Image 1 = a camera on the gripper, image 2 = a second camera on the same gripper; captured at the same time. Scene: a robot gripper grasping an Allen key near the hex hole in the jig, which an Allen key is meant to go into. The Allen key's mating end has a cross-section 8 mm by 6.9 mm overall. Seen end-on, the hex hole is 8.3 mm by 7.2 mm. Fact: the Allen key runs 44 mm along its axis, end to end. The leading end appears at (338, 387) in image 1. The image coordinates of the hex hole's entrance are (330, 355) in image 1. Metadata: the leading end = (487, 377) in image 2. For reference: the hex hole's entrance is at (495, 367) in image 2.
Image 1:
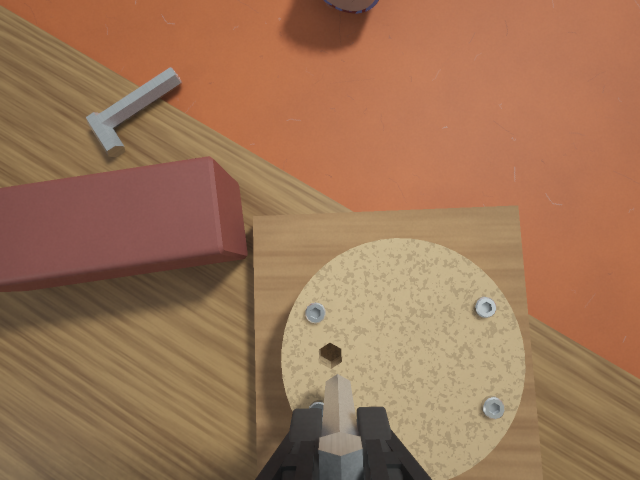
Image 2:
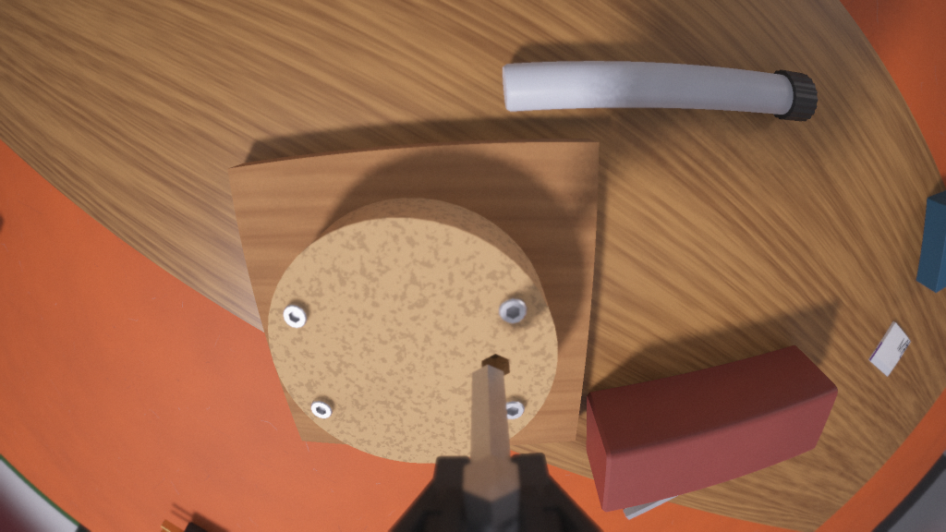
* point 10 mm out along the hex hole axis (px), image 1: (330, 363)
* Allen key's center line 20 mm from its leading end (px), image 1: (339, 417)
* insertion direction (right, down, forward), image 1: [0.03, 0.09, 1.00]
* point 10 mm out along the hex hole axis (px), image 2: (497, 391)
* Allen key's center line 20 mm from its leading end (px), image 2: (490, 442)
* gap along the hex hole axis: 12.4 mm
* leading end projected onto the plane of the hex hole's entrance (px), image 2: (486, 347)
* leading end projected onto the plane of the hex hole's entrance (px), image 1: (337, 375)
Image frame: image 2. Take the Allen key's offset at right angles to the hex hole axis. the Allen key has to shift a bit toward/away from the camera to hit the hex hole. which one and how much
away, 6.1 mm
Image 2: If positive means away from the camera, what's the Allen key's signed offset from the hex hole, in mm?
-6.1 mm
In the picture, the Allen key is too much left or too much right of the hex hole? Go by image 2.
Too much left
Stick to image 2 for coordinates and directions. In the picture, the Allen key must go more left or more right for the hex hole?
More right
